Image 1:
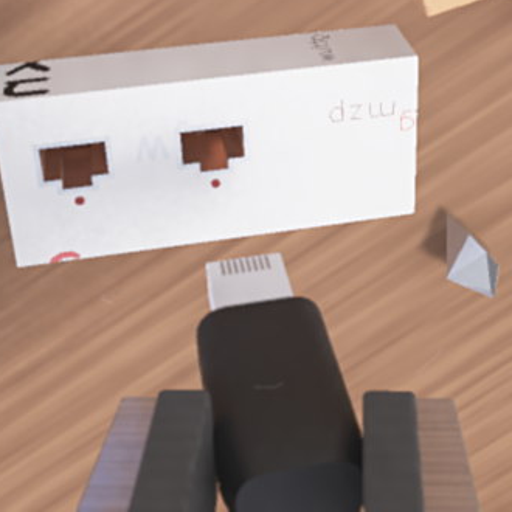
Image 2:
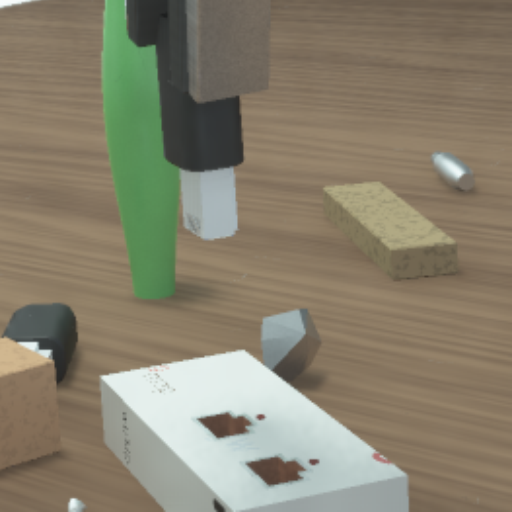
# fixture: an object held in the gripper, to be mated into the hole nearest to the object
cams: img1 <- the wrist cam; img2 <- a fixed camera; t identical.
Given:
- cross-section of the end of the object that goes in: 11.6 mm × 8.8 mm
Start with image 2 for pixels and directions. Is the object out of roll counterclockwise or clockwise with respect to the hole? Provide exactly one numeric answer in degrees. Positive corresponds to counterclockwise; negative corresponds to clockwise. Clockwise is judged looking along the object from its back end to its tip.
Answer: 0.0
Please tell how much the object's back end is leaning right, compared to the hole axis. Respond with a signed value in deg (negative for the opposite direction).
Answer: -0.6
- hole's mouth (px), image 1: (212, 144)
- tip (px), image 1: (244, 274)
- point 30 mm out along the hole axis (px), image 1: (233, 232)
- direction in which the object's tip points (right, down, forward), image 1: [-0.21, -0.41, 0.89]
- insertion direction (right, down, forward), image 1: [-0.20, -0.42, 0.88]
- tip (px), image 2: (209, 231)
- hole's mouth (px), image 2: (222, 425)
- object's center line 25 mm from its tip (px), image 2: (200, 113)
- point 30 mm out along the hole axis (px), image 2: (214, 288)
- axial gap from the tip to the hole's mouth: 42.3 mm
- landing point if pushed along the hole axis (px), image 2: (221, 425)
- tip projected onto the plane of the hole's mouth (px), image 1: (212, 143)
